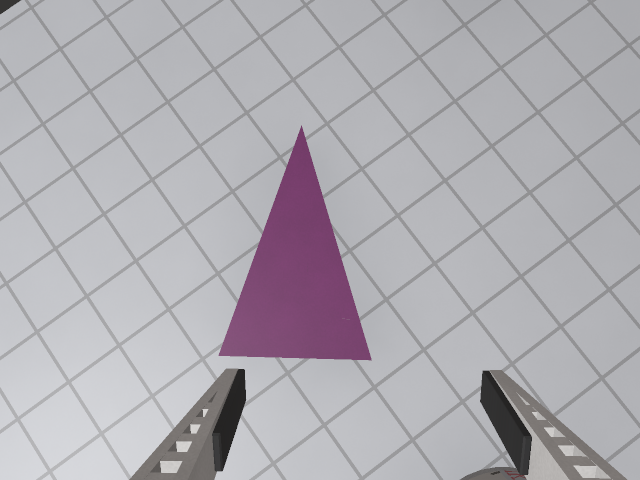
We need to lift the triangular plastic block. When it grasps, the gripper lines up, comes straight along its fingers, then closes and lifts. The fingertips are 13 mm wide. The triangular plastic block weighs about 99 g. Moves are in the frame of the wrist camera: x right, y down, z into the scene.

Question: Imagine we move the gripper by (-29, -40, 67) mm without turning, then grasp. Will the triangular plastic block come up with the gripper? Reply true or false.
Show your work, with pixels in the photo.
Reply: Open fingertips: (209, 265) and (376, 265)
Their height above the table: 13 mm
Way in: clear.
The fingers overlap it by 18 mm from their tips.
Width at the pads: 50 mm
Once gripped, the pads press on it about 20° from head-on.
Weight: about 99 g
Center of mass: (299, 278)
The pads can hold that.
Answer: true

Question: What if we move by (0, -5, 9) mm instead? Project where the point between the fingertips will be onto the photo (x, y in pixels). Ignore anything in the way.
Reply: (360, 365)

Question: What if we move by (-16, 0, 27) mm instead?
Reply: (319, 365)

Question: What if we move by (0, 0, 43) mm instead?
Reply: (353, 355)

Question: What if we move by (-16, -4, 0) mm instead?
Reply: (318, 374)
